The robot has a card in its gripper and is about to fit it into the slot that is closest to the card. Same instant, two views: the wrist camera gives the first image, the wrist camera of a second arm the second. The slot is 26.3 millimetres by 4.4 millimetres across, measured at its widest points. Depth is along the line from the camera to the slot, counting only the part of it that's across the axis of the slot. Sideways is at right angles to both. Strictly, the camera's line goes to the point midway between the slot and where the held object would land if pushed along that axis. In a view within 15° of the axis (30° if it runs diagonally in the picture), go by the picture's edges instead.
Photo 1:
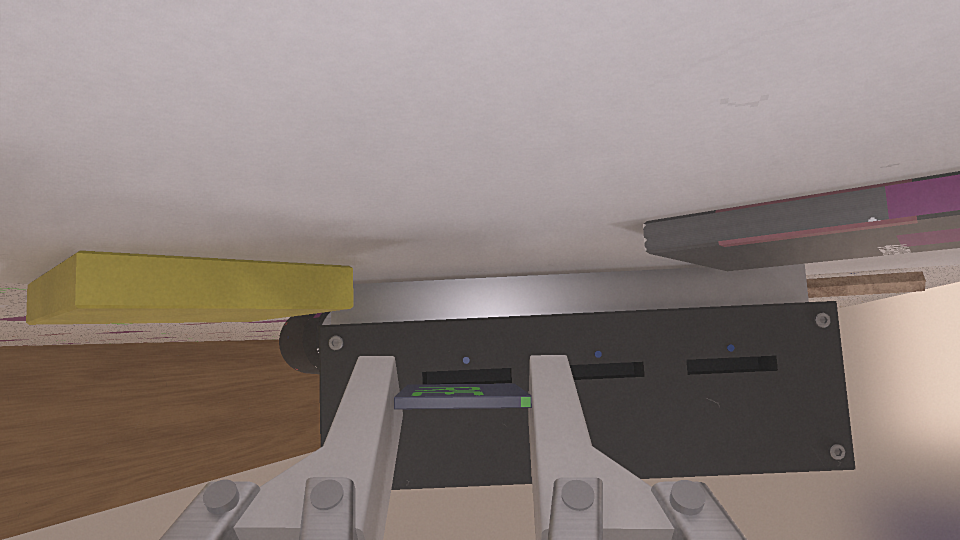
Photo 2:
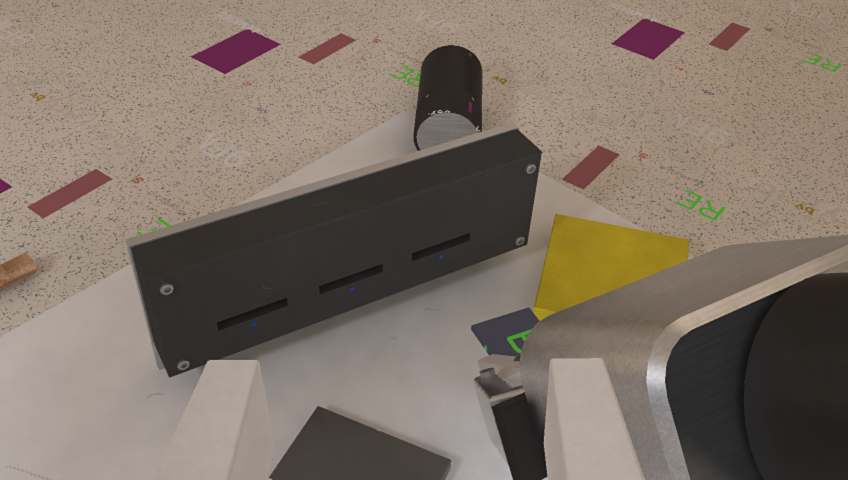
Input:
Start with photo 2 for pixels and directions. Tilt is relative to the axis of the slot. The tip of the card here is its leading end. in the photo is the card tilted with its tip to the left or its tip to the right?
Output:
right
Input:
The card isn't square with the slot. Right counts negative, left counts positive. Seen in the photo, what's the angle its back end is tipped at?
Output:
3°
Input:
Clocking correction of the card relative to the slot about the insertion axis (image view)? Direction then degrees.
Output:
CCW 2 deg
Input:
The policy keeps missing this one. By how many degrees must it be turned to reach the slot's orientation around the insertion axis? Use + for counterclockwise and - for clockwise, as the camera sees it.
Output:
2°
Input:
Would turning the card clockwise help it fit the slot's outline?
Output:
No.
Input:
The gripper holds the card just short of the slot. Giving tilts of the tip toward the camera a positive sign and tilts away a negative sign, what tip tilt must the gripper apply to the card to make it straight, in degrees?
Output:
+2°
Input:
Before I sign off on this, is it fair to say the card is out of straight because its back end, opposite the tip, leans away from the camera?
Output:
No
